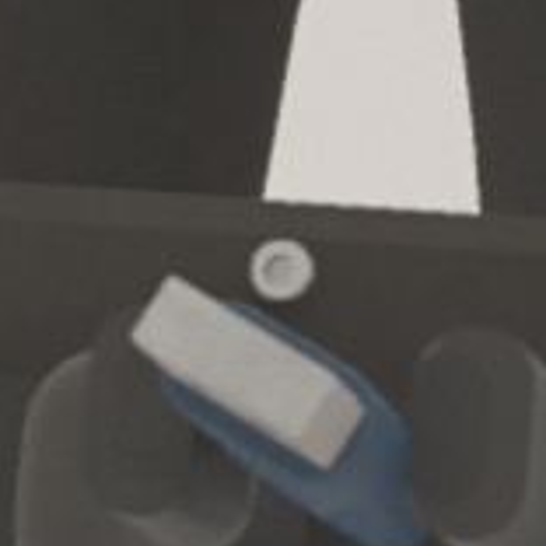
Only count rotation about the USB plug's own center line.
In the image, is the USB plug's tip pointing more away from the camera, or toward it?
Toward
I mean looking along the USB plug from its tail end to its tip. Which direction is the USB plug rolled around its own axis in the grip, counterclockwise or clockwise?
Counterclockwise
